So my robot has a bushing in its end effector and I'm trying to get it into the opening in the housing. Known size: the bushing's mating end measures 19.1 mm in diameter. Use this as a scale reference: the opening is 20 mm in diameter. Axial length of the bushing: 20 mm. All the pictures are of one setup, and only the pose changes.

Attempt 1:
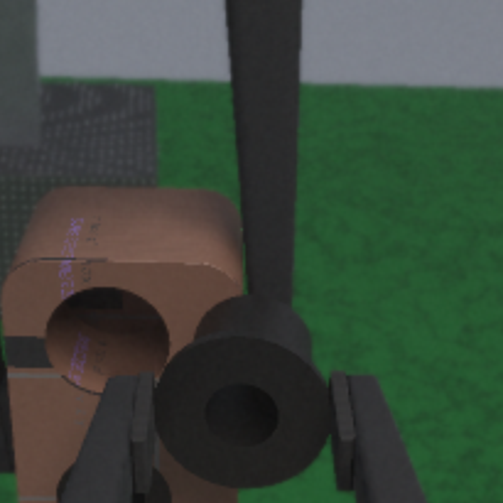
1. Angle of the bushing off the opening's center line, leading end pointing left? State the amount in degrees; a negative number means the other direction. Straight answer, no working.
-5.2
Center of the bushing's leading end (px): (252, 348)
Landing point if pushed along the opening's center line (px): (252, 343)
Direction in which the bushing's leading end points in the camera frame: [0.09, -0.48, 0.87]

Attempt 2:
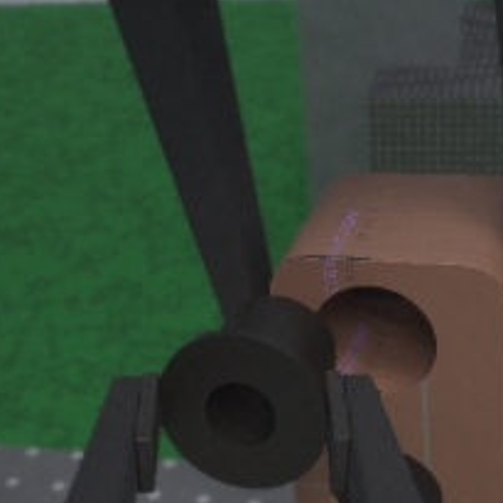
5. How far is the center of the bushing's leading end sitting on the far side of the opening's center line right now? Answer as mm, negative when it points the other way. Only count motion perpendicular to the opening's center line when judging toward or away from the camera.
+6.3
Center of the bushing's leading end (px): (277, 349)
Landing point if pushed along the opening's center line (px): (286, 334)
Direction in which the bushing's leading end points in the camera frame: [0.29, -0.47, 0.83]

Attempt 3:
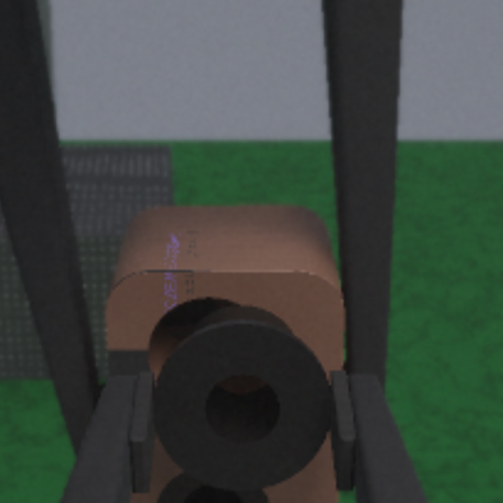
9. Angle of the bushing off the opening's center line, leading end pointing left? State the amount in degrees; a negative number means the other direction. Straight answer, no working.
+0.1
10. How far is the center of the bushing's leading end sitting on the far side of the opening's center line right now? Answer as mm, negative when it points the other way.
+0.1
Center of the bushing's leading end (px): (241, 362)
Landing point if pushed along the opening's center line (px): (241, 355)
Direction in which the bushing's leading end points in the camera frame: [-0.01, -0.33, 0.94]

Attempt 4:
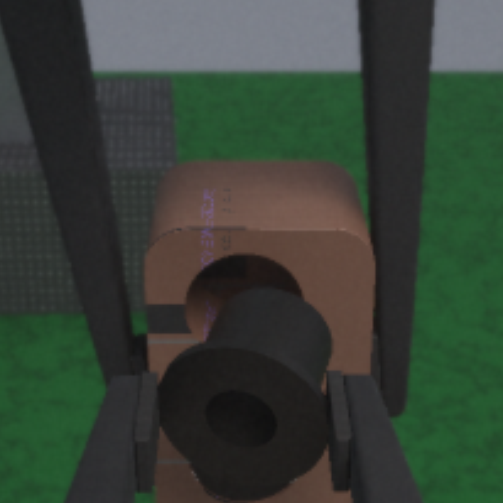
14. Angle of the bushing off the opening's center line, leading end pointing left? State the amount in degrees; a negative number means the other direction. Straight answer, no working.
-15.1
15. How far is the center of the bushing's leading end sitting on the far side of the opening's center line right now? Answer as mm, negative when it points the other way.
-0.8
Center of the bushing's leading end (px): (273, 338)
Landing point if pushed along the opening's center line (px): (271, 303)
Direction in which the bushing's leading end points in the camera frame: [0.25, -0.59, 0.77]

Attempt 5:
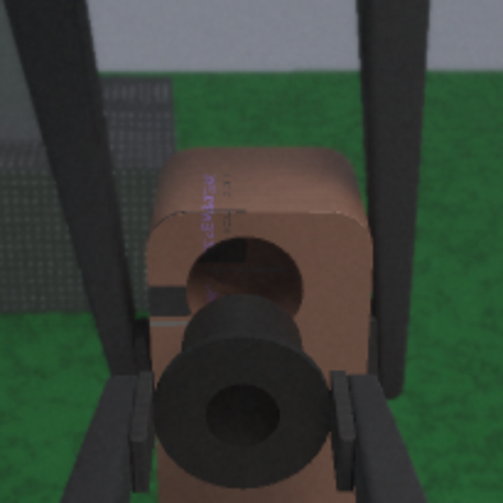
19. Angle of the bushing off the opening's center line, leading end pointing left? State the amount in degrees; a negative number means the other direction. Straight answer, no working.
0.0
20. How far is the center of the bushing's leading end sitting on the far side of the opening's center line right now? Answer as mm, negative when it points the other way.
+1.9
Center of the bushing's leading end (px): (242, 347)
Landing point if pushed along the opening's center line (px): (241, 300)
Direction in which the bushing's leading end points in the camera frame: [0.00, -0.49, 0.87]

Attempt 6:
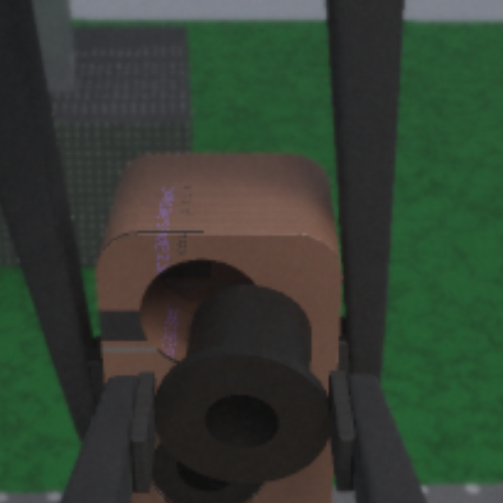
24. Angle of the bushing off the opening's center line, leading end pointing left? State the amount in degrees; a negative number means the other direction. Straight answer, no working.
-3.0
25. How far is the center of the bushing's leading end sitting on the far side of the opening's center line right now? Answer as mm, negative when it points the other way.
+1.8
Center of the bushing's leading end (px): (251, 333)
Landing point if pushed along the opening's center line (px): (251, 327)
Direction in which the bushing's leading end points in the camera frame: [0.07, -0.65, 0.76]

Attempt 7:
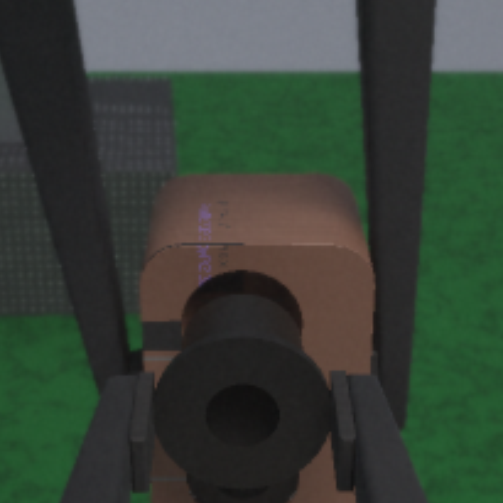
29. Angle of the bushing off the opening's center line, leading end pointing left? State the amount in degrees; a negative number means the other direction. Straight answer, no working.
0.0
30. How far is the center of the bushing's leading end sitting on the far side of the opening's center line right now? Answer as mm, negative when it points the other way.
0.0
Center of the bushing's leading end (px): (242, 347)
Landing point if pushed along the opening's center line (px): (241, 325)
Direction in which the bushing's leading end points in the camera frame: [0.00, -0.49, 0.87]

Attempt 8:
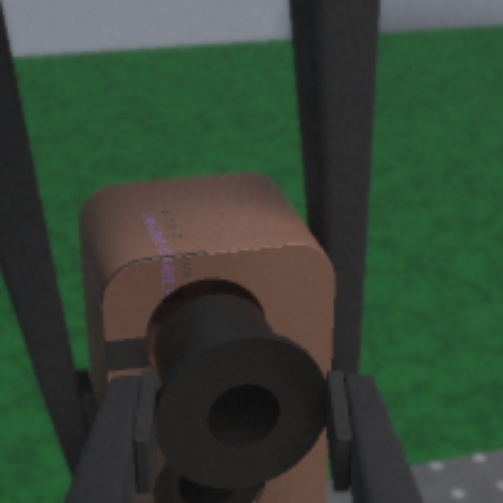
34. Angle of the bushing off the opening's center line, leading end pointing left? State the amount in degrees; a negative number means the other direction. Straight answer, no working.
+0.1
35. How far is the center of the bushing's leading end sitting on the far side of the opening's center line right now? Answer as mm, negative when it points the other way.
-0.2
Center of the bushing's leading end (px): (213, 347)
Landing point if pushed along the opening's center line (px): (206, 333)
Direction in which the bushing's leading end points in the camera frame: [-0.24, -0.49, 0.84]
